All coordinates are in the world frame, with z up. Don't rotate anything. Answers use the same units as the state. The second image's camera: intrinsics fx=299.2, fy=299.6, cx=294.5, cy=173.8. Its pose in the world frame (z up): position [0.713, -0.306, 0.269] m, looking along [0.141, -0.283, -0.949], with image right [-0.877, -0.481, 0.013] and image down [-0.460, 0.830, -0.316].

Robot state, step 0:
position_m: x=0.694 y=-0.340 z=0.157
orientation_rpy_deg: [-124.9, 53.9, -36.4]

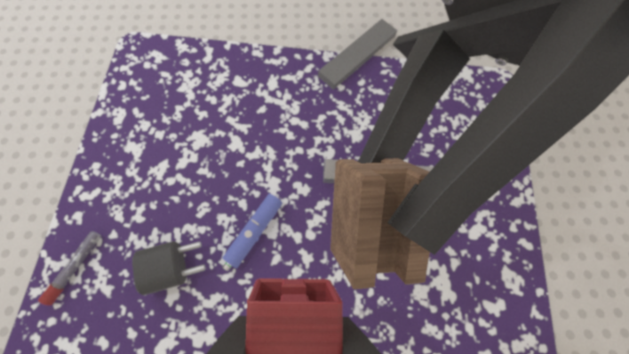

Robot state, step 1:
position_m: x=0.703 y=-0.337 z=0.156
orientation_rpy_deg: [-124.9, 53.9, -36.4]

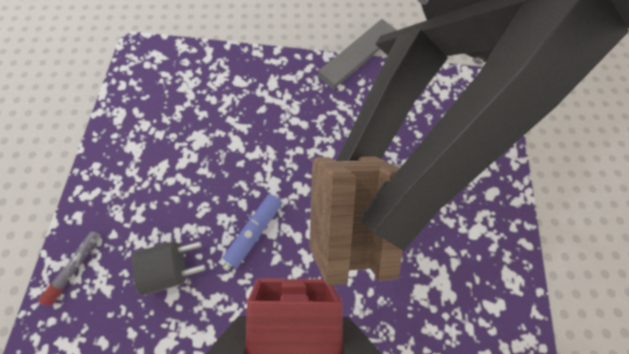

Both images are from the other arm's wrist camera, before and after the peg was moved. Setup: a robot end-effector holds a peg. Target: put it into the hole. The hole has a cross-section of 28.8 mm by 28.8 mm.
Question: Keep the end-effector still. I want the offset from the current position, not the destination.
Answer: x=0.000 y=0.000 z=0.000

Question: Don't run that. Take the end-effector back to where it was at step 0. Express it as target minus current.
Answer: x=-0.009 y=-0.003 z=0.001
